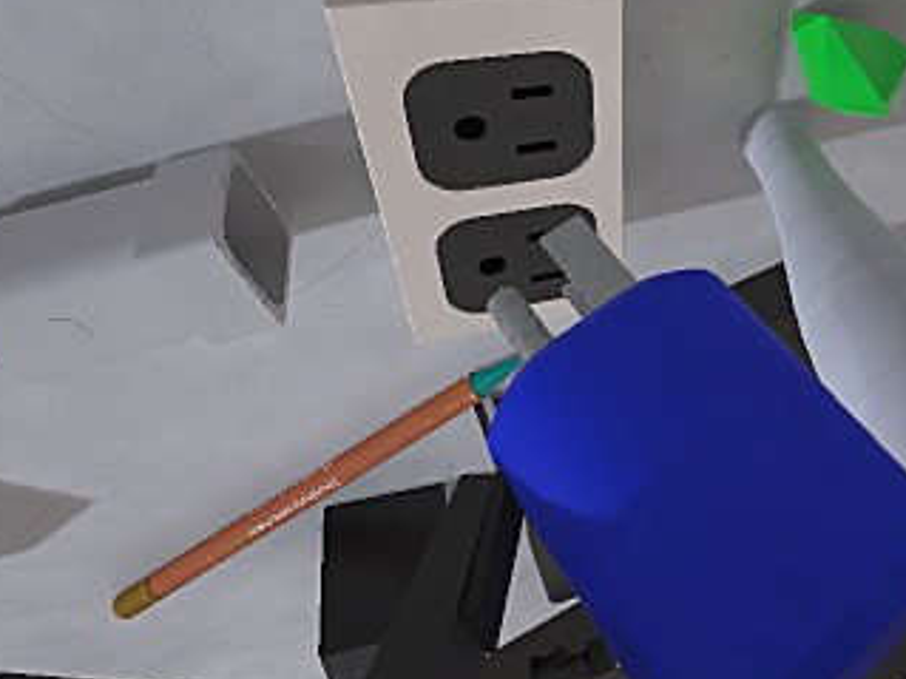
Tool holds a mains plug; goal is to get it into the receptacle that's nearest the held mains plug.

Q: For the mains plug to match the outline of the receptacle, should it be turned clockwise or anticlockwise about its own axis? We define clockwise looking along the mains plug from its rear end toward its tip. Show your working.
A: Across its tip, its midline runs from (486, 307) to (587, 241)
Matched to the receptacle, that would run from (483, 300) to (588, 249)
So it's rolled about 12° anticlockwise
=> Clockwise
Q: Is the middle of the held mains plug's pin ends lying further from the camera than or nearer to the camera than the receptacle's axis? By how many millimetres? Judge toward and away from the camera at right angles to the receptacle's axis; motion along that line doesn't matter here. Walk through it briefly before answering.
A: Tip at (538, 274), receptacle at (505, 124)
Gap along the axis ≈ 39.9 mm
Pushed straight in, it lands at (504, 102)
Its miss has a component of 21.3 px nearer to the camera
Scale that way ≈ 4.48 px/mm
Offset = 21.3 / 4.48 = 4.8 mm
=> Nearer, 4.8 mm
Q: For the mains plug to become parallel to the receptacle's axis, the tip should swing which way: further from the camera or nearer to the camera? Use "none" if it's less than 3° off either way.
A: none
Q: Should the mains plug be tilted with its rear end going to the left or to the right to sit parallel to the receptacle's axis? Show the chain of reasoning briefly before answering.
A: Tip at (538, 274)
50 mm back along its center line: (769, 568)
If it were straight, that would be at (612, 651)
The difference has a component of 174.1 px to the right
At about 9.82 px/mm, that's 174.1 / 9.82 = 17.7 mm
Its rear end leans asin(17.7 / 50) = 21° that way, so its tip points to the left
=> Left
